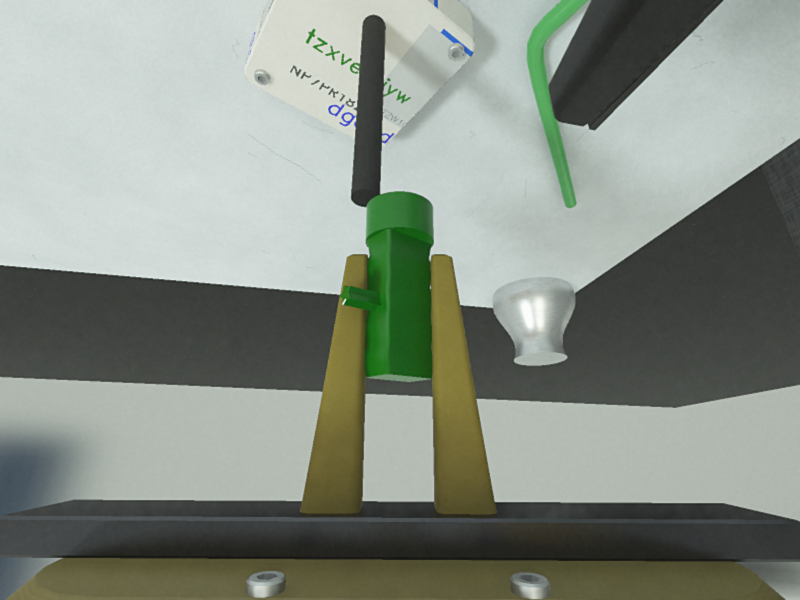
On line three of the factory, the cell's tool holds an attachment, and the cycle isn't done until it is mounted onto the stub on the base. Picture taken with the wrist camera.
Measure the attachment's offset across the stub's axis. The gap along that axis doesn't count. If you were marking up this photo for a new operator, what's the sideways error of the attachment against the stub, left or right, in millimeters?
Right, 8 mm
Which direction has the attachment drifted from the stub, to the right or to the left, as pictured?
It has drifted to the right.
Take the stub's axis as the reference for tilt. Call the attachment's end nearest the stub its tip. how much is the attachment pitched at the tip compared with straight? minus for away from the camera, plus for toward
+5.8°
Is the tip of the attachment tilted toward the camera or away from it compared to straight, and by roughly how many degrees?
Toward the camera, 5.8°
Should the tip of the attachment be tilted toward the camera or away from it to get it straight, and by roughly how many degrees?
Away from the camera, 5.8°
